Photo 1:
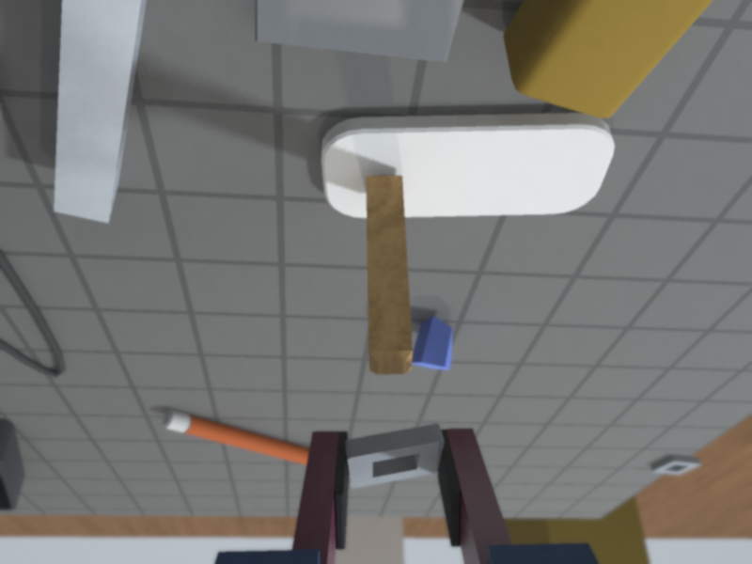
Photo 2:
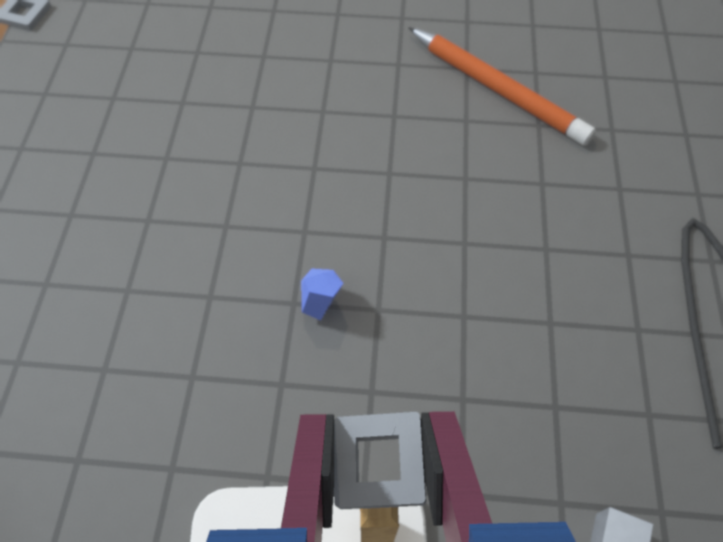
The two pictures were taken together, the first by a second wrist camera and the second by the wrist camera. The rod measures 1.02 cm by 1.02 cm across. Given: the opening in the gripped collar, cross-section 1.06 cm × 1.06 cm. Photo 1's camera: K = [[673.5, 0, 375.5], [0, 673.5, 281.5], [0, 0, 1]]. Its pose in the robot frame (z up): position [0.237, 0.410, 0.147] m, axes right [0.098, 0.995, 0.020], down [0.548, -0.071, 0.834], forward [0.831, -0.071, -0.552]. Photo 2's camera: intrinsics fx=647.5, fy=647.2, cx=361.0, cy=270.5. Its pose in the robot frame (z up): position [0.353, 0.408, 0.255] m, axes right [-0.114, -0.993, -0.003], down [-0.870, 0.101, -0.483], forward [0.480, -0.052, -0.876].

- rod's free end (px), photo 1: [390, 368]
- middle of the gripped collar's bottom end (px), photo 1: [391, 448]
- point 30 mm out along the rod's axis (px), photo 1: [395, 496]
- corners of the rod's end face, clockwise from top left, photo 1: [377, 363], [404, 362], [403, 374], [377, 374]
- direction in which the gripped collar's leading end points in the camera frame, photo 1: [-0.18, -0.81, 0.55]
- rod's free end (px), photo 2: [379, 505]
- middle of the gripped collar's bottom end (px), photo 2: [380, 462]
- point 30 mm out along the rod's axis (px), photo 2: [382, 482]
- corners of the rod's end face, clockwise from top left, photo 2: [367, 493], [390, 492], [391, 517], [367, 518]
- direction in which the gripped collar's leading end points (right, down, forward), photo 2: [0.17, 0.46, 0.87]
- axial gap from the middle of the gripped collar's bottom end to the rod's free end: 16.8 mm
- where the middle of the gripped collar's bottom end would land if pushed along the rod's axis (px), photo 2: [378, 476]
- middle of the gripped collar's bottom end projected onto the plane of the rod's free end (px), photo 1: [389, 382]

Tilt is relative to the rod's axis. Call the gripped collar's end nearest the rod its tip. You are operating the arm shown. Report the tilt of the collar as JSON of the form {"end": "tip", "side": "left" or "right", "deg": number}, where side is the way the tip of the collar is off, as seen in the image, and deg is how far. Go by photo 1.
{"end": "tip", "side": "left", "deg": 9}

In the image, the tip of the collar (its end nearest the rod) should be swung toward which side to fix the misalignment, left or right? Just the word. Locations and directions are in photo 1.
right

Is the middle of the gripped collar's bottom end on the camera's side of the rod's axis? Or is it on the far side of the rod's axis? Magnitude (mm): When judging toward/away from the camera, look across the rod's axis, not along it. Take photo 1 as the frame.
far side, 7.4 mm

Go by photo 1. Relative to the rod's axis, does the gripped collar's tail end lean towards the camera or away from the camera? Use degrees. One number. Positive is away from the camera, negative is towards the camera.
0

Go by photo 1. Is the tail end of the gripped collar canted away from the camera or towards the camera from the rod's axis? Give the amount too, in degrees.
0°
